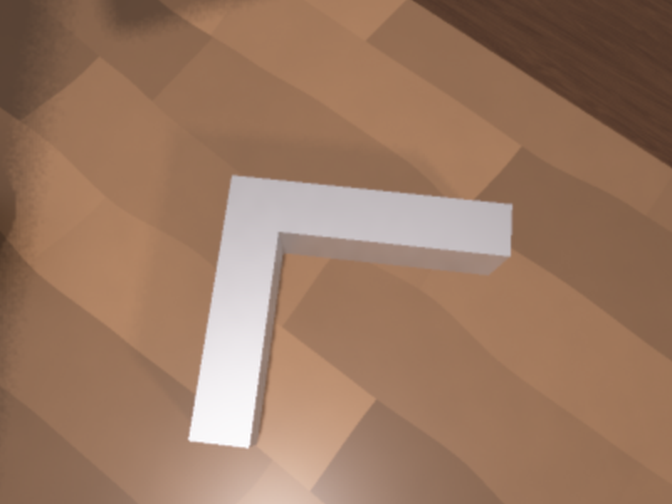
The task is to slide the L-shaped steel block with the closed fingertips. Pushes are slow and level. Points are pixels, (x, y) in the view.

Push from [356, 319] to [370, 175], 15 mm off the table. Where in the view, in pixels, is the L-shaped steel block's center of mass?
[314, 272]

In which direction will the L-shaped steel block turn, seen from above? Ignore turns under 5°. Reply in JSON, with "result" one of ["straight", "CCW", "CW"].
{"result": "CCW"}
